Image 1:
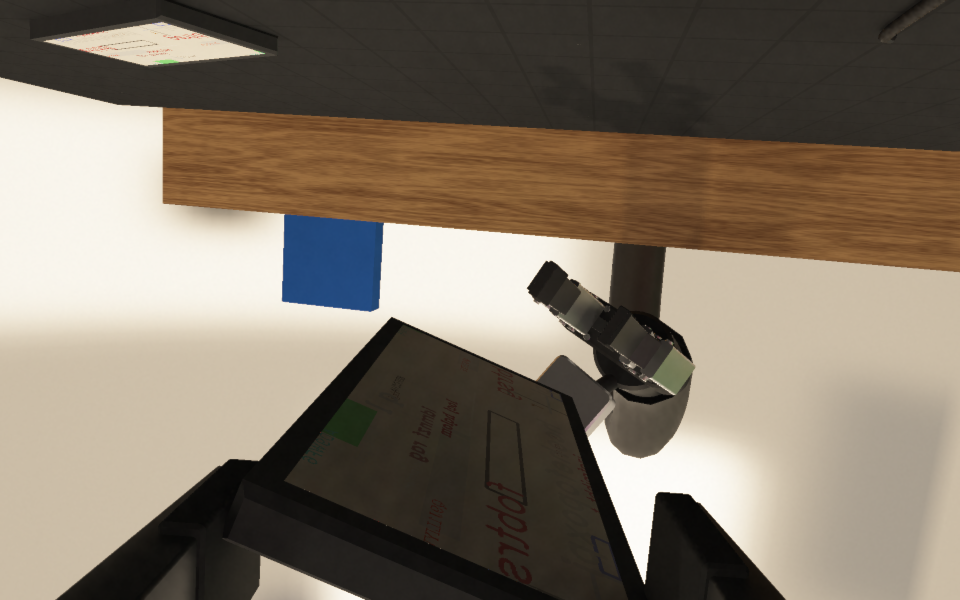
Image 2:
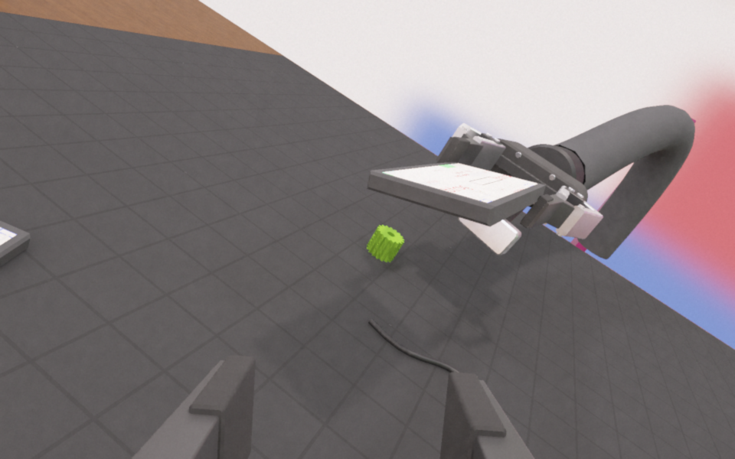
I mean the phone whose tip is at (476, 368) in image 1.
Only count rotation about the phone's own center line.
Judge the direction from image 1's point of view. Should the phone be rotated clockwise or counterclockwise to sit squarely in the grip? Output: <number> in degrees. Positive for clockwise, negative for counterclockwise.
-20

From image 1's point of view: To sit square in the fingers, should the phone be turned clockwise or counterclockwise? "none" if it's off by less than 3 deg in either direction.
Counterclockwise

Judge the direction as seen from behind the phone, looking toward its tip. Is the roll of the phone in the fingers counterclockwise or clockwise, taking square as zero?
Clockwise

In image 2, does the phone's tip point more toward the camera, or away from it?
Toward

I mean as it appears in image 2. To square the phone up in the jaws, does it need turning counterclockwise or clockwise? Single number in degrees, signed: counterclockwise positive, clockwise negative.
-20
